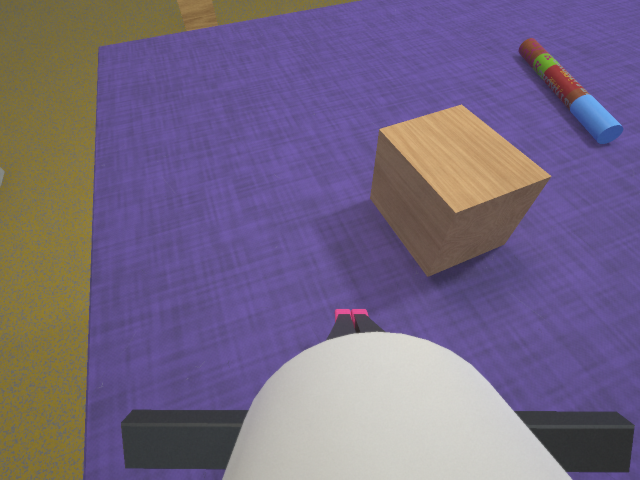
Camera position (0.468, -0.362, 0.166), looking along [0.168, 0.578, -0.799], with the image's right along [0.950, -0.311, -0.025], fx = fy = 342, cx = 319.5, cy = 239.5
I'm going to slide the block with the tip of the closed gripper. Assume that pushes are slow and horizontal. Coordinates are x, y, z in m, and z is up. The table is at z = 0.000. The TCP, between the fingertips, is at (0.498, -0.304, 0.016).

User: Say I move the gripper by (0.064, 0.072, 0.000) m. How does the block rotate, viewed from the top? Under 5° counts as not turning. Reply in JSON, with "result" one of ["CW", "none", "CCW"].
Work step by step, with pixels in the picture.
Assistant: The push goes from (350, 322) to (405, 186).
In the picture, it goes mostly up.
The center of mass is at (444, 189). Projected to the push's height, it's at (439, 202).
The push's line passes left of the center of mass.
Pushing up, left of the center of mass, turns it clockwise.
Answer: {"result": "CW"}
